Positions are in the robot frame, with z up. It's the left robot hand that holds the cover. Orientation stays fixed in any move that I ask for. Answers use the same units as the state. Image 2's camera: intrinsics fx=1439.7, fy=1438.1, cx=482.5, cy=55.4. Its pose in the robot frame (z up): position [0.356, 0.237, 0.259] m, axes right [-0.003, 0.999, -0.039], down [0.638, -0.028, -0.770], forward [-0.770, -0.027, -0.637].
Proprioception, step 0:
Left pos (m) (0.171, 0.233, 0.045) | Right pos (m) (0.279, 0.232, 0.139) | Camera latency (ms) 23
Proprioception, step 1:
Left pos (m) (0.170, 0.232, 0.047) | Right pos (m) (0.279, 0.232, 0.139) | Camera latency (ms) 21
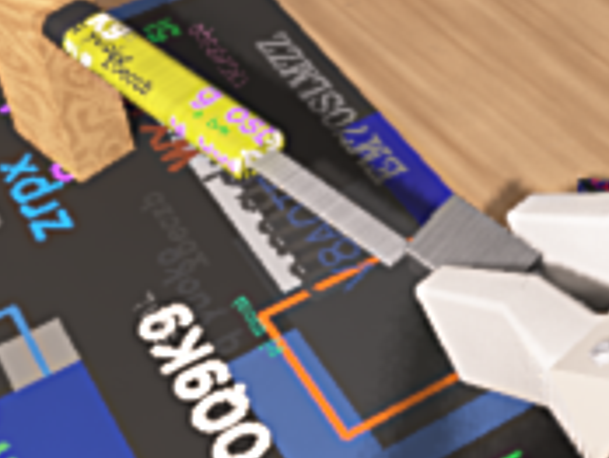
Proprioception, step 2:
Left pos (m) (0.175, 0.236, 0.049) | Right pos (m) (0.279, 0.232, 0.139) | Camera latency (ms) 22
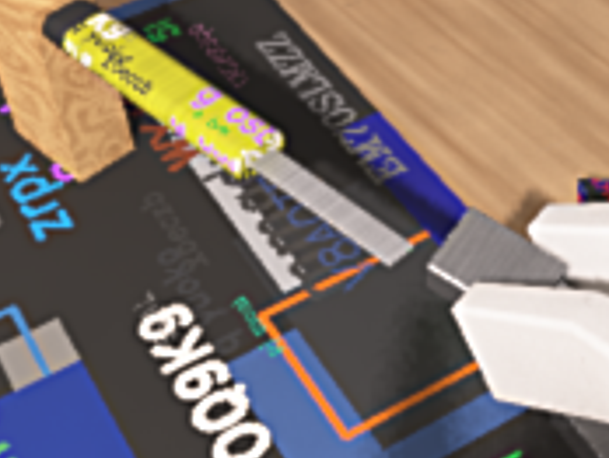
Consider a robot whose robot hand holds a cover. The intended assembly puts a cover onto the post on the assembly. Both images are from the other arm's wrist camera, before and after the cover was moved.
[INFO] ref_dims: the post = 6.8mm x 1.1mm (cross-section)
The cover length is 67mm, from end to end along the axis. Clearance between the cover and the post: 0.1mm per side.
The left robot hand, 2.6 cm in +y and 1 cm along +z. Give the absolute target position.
(0.175, 0.262, 0.059)
